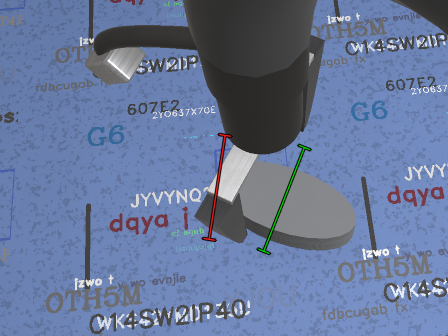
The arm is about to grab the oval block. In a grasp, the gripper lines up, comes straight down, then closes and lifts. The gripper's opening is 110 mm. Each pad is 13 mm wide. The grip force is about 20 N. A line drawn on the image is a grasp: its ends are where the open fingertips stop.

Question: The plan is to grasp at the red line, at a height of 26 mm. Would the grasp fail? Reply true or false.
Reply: true
